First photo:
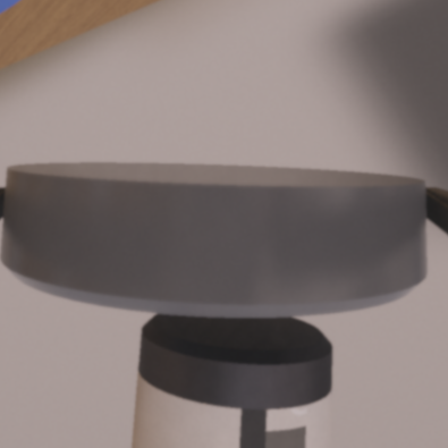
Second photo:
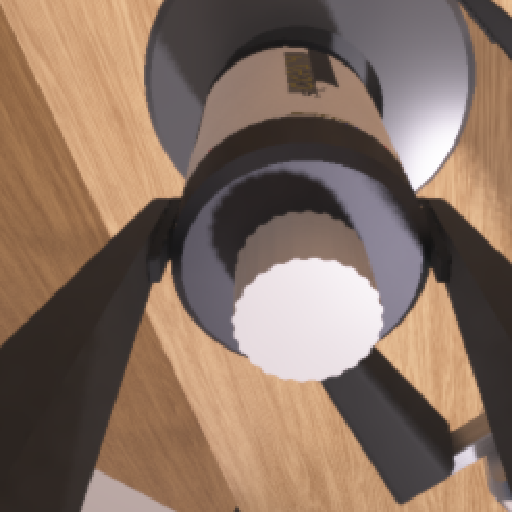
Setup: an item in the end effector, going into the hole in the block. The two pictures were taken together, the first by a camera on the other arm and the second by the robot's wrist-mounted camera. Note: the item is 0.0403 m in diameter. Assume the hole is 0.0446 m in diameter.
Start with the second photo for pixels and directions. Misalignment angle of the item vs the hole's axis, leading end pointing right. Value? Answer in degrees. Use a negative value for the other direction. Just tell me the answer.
-3

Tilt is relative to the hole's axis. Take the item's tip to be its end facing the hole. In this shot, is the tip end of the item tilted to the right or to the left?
It's tilted to the left.

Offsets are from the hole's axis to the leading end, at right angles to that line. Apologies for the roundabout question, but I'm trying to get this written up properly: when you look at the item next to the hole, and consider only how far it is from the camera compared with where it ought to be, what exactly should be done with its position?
Move it farther from the camera

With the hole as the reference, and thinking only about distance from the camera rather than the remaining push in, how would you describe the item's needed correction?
Further from the camera
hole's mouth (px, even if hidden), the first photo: (238, 267)
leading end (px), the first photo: (236, 325)
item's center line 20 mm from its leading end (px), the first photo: (230, 428)
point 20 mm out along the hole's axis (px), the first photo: (235, 369)
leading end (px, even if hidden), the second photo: (287, 117)
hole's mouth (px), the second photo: (298, 109)
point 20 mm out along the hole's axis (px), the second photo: (297, 140)
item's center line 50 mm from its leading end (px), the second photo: (298, 224)
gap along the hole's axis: 12.4 mm
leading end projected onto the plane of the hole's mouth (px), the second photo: (288, 100)
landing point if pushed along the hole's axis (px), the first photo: (237, 264)
